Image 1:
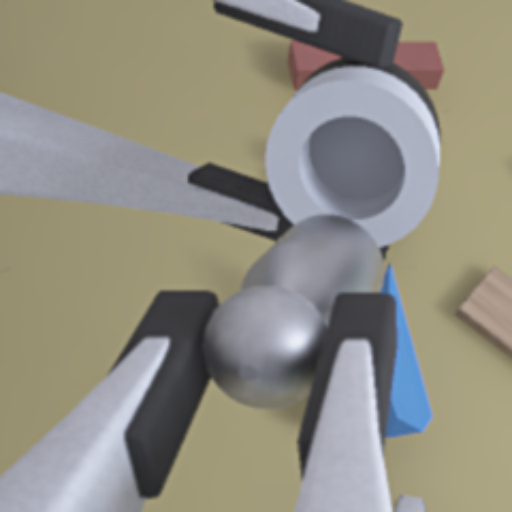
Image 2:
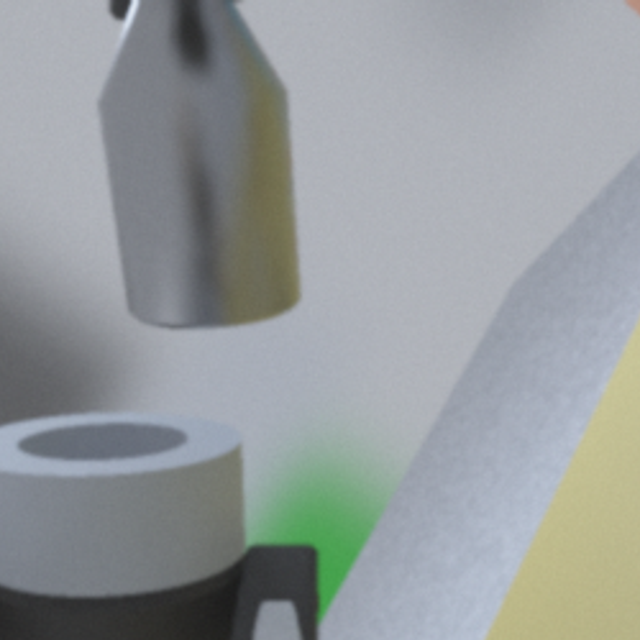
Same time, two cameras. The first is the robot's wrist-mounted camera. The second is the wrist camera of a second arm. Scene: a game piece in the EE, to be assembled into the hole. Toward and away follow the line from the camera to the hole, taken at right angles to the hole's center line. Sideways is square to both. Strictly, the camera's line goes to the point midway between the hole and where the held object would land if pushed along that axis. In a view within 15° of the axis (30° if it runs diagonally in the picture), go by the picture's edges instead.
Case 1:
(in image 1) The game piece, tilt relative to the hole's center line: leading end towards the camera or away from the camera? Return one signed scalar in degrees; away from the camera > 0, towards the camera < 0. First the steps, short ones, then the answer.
Leading end at (331, 266)
30 mm back along its center line: (274, 339)
If it were straight, that would be at (302, 358)
The difference has a component of 8.1 px towards the camera
At about 7.02 px/mm, that's 8.1 / 7.02 = 1.2 mm
Its tail end leans asin(1.2 / 30) = 2° that way, so its leading end points away from the camera
Answer: +2
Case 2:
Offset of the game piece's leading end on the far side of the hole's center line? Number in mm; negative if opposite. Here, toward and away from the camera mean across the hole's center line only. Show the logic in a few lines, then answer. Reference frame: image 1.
Image 1: leading end at (331, 266), hole at (352, 169)
Image 2: leading end at (215, 307), hole at (104, 440)
Let g be the gap along the axis, d the offset away from image 1's camera, and s the offset to the right in image 1
s ≈ 1.6 mm
In image 1 it looks 14.9 mm out along the axis: 0.3 g + 0.95 d - 0.02 s = 14.9
In image 2 it looks 12.1 mm out along the axis: 0.98 g - 0.06 d + 0.21 s = 12.1
Solving: g = 12.7 mm, d = 11.7 mm
Answer: +11.7
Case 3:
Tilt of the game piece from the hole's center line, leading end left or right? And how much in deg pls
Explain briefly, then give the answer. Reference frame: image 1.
Leading end at (331, 266)
30 mm back along its center line: (274, 339)
If it were straight, that would be at (302, 358)
The difference has a component of 33.0 px left
At about 8.23 px/mm, that's 33.0 / 8.23 = 4.0 mm
Its tail end leans asin(4.0 / 30) = 8° that way, so its leading end points right
Answer: Right, 8°
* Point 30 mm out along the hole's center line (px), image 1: (329, 234)
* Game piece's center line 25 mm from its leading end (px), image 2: (183, 7)
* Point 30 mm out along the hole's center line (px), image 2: (74, 109)
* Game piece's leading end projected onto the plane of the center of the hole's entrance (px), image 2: (221, 438)
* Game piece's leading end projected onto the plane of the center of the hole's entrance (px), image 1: (340, 237)
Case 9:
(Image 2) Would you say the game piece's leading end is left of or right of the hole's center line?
Right
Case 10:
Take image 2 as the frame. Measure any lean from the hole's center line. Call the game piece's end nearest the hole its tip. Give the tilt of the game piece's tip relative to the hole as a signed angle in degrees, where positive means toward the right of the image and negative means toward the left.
+4°
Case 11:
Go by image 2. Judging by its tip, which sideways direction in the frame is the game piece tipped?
Right
